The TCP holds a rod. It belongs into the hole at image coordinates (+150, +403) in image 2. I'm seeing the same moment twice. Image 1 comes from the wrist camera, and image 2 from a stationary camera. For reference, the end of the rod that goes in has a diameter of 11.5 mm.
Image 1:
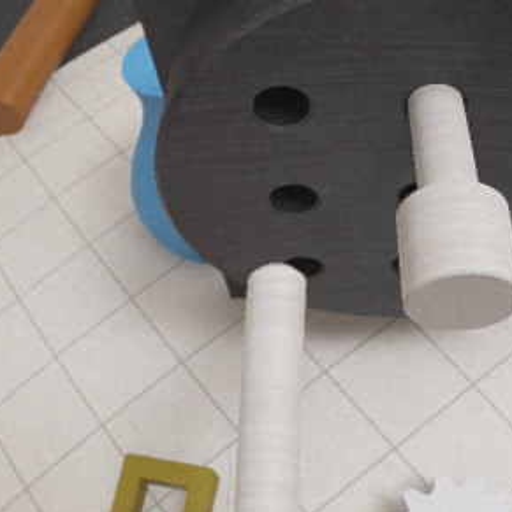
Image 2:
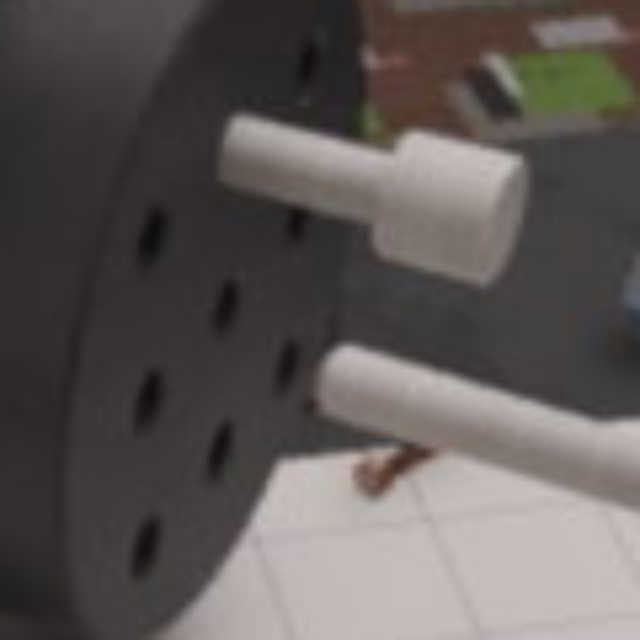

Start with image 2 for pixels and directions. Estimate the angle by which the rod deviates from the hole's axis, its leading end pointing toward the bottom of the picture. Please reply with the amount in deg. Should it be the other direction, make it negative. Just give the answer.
-1
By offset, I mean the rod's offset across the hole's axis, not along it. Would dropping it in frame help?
Yes
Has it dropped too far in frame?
No
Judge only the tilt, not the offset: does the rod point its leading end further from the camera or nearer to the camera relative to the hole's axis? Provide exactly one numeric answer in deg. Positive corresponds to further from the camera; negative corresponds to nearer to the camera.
2
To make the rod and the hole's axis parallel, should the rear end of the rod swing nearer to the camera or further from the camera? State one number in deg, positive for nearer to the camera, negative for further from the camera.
-2
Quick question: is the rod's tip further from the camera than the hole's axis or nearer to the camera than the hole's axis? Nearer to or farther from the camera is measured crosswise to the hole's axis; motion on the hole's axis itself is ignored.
nearer
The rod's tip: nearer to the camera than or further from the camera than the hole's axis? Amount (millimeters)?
11 mm nearer
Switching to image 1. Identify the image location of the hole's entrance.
(293,201)
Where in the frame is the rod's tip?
(277,273)
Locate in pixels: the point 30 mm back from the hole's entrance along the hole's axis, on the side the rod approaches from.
(291,304)
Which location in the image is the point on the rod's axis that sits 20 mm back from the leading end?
(272,363)
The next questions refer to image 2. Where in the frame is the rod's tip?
(325,376)
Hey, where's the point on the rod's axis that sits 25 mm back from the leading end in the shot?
(466,420)
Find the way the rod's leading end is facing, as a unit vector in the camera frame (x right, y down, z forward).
[-0.88, -0.35, 0.32]
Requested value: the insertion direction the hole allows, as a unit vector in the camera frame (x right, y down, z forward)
[-0.89, -0.33, 0.30]
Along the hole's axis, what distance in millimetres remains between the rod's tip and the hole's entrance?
32 mm
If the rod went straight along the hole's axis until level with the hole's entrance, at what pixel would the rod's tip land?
(148,324)
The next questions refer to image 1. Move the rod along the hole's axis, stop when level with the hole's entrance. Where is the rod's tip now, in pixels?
(281,157)
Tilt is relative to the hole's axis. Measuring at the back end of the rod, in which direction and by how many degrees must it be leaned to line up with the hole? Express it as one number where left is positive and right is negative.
-2°
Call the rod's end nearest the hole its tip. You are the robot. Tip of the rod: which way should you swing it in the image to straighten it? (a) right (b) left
b
